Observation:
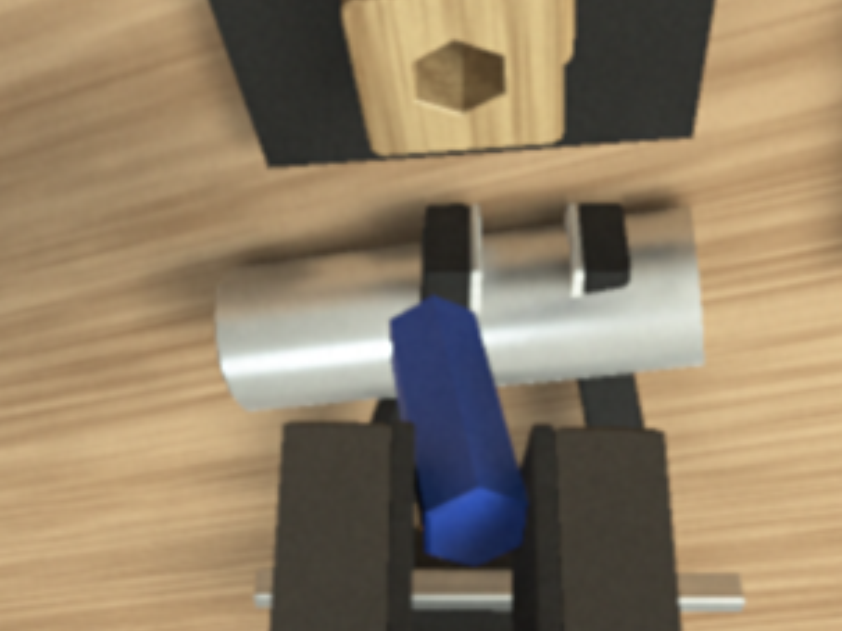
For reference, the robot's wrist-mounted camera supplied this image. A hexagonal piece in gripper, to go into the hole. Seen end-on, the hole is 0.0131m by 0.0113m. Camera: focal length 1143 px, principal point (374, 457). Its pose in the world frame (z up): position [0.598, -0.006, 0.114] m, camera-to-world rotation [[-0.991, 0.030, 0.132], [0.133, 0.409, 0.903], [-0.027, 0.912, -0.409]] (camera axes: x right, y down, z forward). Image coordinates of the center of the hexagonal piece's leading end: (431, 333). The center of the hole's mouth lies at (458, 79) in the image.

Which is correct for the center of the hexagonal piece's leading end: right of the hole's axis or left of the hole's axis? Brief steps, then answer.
Tip at (431, 333), hole at (458, 79)
Gap along the axis ≈ 35.2 mm
Pushed straight in, it lands at (433, 91)
Its miss has a component of 25.1 px left
Scale that way ≈ 7.98 px/mm
Offset = 25.1 / 7.98 = 3.1 mm
Answer: Left

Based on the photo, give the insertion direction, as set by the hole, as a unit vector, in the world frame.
[0.00, 0.00, -1.00]

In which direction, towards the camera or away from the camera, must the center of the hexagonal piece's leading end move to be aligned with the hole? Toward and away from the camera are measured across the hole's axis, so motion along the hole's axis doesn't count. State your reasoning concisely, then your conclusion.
Tip at (431, 333), hole at (458, 79)
Gap along the axis ≈ 35.2 mm
Pushed straight in, it lands at (433, 91)
Its miss has a component of 11.5 px away from the camera
Scale that way ≈ 5.62 px/mm
Offset = 11.5 / 5.62 = 2.0 mm
Answer: Towards

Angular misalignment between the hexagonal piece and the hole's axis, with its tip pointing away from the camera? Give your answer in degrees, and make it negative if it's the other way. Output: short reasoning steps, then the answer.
If it were straight, the hexagonal piece would be seen about 60° from end-on
It's seen about 39° from end-on
Its rear end leans 60 - 39 = 21° towards the camera, so its tip points away from the camera
Answer: 21

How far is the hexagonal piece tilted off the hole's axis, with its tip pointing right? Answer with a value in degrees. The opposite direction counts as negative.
-9

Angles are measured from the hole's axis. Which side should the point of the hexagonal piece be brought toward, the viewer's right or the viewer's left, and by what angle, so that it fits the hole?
The viewer's right, 9°

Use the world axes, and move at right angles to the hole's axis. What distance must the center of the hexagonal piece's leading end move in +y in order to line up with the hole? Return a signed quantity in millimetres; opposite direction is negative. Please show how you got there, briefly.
Move right ≈ 3.1 mm, along [-1.00, 0.08, 0.00]
Move away from the camera ≈ -2.0 mm, along [0.08, 1.00, 0.00]
y: 3.1 × 0.08 + -2.0 × 1.0 = -1.8 mm
Answer: -1.8

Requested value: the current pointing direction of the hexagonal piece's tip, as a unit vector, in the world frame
[0.18, 0.34, -0.92]

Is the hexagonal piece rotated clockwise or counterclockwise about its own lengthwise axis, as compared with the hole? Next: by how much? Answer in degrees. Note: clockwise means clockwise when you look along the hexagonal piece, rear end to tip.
8° clockwise

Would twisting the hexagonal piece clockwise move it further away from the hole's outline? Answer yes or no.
Yes
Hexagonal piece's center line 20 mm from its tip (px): (459, 455)
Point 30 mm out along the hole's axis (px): (459, 284)
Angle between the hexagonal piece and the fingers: 23°
